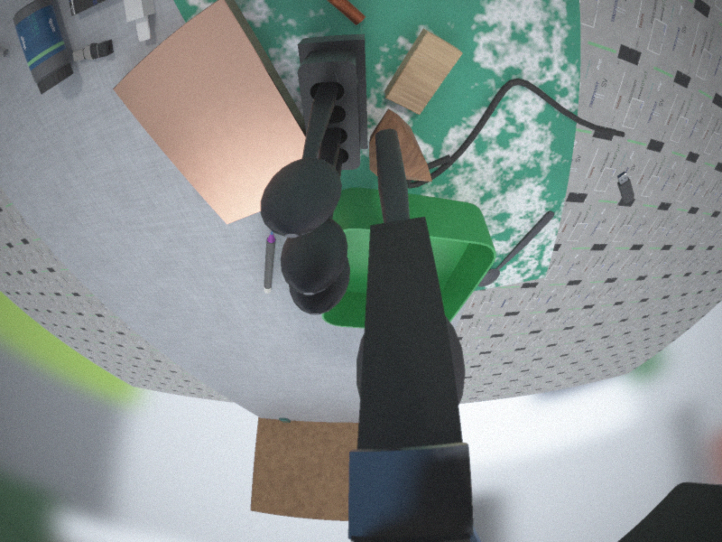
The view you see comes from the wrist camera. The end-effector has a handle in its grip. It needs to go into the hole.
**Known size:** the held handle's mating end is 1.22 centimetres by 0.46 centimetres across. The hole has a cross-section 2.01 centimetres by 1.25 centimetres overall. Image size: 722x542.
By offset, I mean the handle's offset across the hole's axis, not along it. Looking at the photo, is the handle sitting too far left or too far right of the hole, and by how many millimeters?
Too far right, 33 mm

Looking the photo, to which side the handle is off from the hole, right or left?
Right

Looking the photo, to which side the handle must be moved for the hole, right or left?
Left

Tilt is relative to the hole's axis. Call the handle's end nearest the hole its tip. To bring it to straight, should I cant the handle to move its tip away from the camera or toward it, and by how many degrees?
Tip toward the camera, 3°

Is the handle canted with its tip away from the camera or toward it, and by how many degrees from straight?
Tip away from the camera, 3°

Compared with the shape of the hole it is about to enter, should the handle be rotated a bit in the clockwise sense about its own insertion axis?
Yes

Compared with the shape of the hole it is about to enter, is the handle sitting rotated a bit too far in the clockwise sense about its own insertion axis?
No
